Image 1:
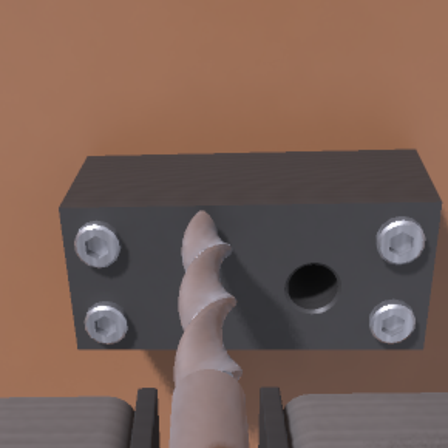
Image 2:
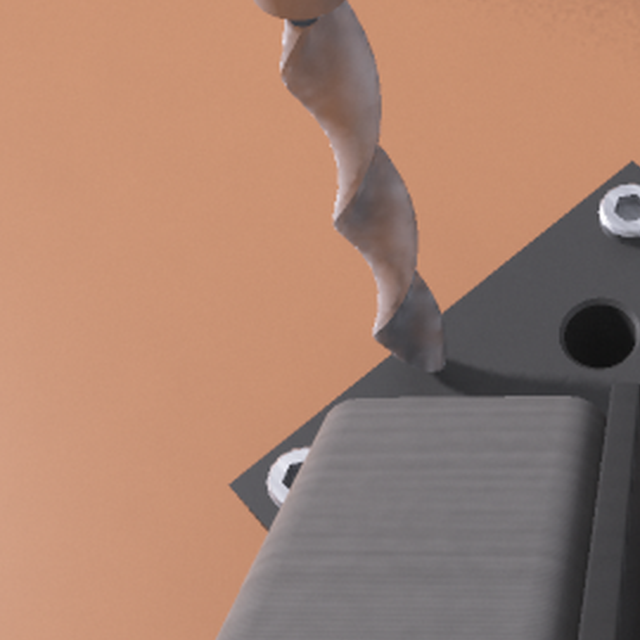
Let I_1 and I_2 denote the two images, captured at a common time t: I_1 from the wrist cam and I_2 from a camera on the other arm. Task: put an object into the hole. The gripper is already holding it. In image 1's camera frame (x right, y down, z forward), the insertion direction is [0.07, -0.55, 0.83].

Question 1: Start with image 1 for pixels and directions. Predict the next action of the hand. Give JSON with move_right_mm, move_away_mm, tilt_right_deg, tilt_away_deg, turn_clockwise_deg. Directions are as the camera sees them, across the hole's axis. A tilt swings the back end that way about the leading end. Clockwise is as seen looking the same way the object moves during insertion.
{"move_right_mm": 15.8, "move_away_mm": 10.4, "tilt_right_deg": -3, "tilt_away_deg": 3, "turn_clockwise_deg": 0}
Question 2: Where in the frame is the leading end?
x=206, y=233
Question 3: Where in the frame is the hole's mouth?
x=312, y=288
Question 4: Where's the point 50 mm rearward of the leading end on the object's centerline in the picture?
x=208, y=410
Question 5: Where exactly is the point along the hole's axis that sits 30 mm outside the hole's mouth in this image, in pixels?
x=325, y=396
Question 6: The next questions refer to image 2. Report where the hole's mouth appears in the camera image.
x=600, y=333
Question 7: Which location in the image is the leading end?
x=415, y=353
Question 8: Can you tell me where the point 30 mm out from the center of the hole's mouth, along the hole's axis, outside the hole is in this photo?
x=584, y=165
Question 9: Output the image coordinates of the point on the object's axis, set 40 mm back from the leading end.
x=328, y=70
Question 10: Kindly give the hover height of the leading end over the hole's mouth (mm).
2.8 mm
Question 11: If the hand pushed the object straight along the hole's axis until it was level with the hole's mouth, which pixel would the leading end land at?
x=420, y=365
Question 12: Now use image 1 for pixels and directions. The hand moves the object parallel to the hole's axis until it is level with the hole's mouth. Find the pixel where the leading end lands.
x=207, y=226
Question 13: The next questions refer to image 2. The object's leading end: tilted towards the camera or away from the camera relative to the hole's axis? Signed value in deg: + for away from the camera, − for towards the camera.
-5
